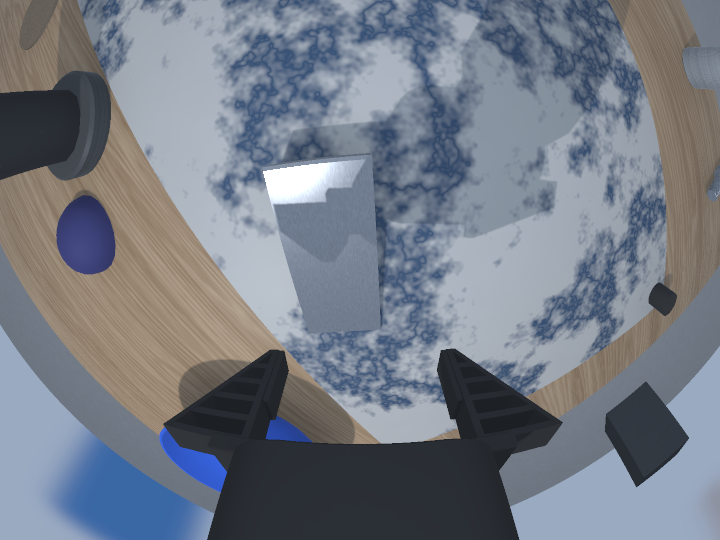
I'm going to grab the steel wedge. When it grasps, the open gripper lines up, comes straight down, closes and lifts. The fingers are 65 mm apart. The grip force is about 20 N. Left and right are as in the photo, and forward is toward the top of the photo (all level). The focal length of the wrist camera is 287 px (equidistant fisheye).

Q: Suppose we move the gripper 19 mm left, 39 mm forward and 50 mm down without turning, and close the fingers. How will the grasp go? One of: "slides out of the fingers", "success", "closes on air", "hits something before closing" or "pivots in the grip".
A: closes on air

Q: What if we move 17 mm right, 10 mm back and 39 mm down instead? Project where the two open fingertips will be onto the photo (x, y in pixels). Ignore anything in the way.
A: (333, 327) and (449, 325)

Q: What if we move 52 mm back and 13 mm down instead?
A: (305, 410) and (418, 409)

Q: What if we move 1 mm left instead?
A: (283, 360) and (435, 360)

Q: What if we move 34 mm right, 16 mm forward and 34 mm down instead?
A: (366, 290) and (490, 288)

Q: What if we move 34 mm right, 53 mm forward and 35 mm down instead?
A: (367, 215) and (501, 219)

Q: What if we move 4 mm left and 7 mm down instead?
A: (280, 349) and (425, 349)

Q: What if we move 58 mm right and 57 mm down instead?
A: (405, 295) and (504, 293)
